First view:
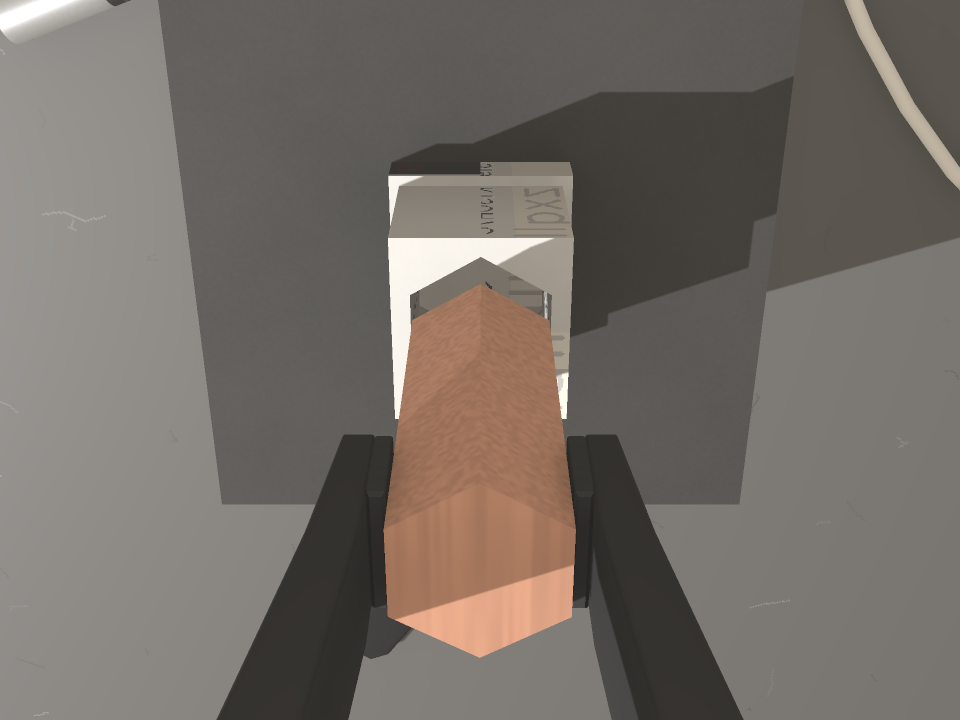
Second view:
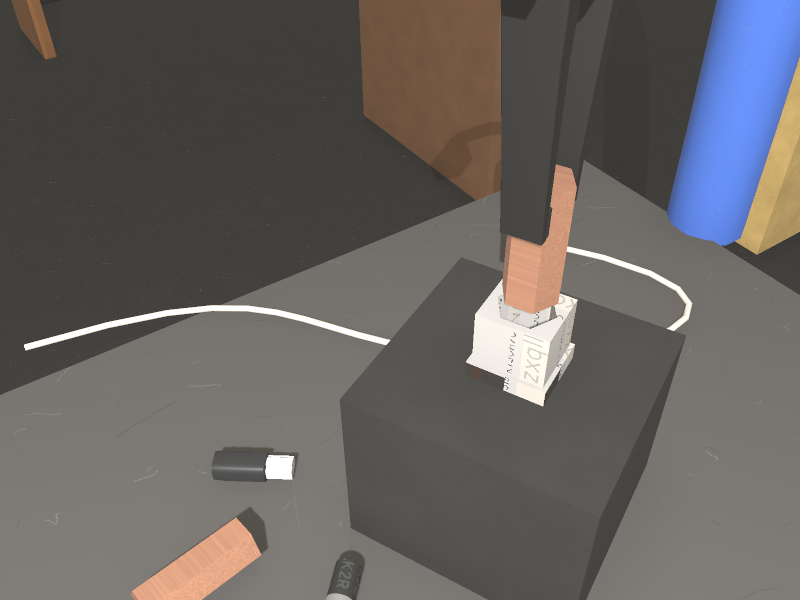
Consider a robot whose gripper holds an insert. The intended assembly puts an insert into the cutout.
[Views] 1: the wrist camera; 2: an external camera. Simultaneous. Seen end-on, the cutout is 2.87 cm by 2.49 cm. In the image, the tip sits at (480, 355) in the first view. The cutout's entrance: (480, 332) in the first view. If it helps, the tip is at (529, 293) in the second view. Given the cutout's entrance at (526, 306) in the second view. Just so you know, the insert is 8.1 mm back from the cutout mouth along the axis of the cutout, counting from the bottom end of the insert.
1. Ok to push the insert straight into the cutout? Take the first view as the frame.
Yes. It's lined up and straight, so push it straight in.
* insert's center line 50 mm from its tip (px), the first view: (479, 526)
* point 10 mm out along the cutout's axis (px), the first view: (480, 357)
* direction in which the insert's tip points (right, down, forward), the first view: [0.00, -0.45, 0.89]
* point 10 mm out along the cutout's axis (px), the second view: (528, 289)
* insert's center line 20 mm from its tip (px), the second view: (534, 258)
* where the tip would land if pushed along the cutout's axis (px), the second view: (528, 307)
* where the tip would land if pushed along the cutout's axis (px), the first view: (480, 335)
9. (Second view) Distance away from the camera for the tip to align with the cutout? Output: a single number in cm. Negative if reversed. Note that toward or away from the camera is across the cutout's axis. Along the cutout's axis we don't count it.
0.02
